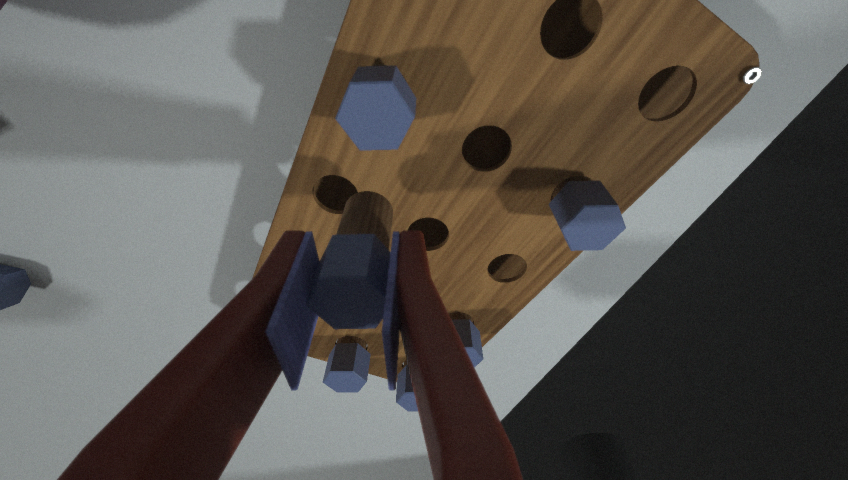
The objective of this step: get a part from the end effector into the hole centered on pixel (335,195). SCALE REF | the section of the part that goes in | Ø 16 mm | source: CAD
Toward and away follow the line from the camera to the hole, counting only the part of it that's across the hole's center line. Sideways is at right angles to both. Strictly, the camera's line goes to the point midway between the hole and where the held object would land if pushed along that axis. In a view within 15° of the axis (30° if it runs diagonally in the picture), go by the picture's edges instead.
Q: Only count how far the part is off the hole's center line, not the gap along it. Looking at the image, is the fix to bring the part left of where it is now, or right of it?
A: The fix is to bring it left.
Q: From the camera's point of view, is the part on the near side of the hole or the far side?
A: The near side.
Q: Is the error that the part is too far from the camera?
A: No
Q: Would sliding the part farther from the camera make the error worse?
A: No
